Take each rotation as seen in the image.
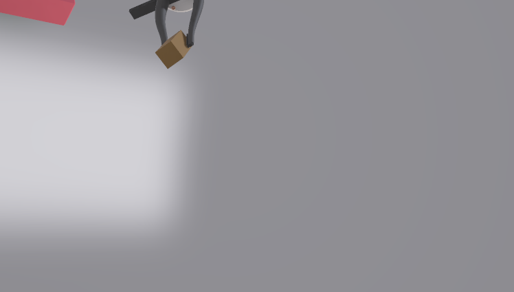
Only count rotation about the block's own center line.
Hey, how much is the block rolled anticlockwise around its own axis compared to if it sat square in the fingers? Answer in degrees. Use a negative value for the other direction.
13
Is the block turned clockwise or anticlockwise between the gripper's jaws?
anticlockwise
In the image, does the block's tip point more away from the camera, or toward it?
toward
